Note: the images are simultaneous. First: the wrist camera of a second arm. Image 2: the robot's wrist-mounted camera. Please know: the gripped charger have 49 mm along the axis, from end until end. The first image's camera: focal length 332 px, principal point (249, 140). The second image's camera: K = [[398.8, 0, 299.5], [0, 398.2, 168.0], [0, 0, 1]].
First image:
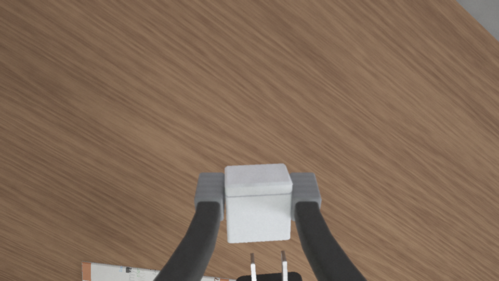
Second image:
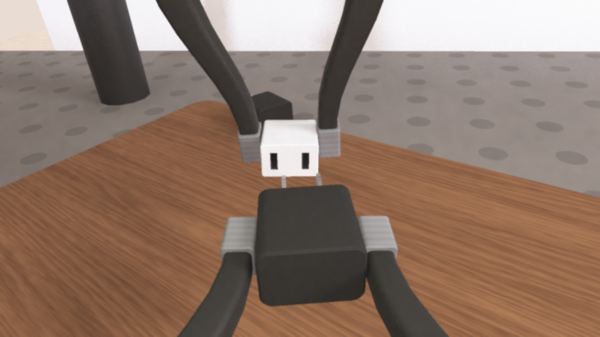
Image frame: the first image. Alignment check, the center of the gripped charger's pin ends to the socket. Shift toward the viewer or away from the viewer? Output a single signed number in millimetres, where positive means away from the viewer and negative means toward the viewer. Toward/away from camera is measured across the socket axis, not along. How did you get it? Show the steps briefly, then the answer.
The first image: tip at (268, 256), socket at (257, 228)
The second image: tip at (300, 180), socket at (289, 161)
Let g be the gap along the axis, d the offset away from the first image's camera, and s the offset to the right in the first image
s ≈ 4.3 mm
In the first image it looks 10.7 mm out along the axis: 0.79 g - 0.62 d + 0.01 s = 10.7
In the second image it looks 7.1 mm out along the axis: 0.5 g + 0.85 d - 0.13 s = 7.1
Solving: g = 14.1 mm, d = 0.7 mm
=> -0.7
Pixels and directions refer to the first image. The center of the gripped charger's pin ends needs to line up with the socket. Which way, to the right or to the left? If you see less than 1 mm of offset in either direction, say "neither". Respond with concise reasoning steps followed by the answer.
Tip at (268, 256), socket at (257, 228)
Gap along the axis ≈ 14.1 mm
Pushed straight in, it lands at (268, 227)
Its miss has a component of 11.3 px to the right
Scale that way ≈ 2.6 px/mm
Offset = 11.3 / 2.6 = 4.3 mm
=> left
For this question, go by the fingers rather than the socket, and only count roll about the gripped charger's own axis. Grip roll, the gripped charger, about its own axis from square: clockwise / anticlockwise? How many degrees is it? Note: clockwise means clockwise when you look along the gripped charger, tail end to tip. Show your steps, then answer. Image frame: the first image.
Across its tip, its midline runs from (250, 258) to (285, 255)
Square in the fingers, that would run from (250, 258) to (285, 254)
So it's rolled about 2° anticlockwise
=> anticlockwise, 2 deg
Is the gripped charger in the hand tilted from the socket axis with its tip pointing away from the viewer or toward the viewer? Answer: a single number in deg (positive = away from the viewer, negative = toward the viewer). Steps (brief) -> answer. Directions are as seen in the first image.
Tip at (268, 256)
10 mm back along its center line: (269, 275)
If it were straight, that would be at (267, 275)
The difference has a component of 0.1 px away from the viewer
At about 1.85 px/mm, that's 0.1 / 1.85 = 0.1 mm
Its tail end leans asin(0.1 / 10) = 1° that way, so its tip points toward the viewer
=> -1
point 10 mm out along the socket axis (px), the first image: (257, 249)
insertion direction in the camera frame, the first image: [-0.01, -0.92, -0.39]
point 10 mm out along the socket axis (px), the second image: (289, 174)
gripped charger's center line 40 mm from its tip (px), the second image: (309, 256)
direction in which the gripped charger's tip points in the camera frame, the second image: [-0.06, -0.52, 0.85]
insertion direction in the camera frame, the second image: [-0.01, -0.52, 0.86]
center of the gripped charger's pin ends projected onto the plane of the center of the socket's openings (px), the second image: (300, 161)
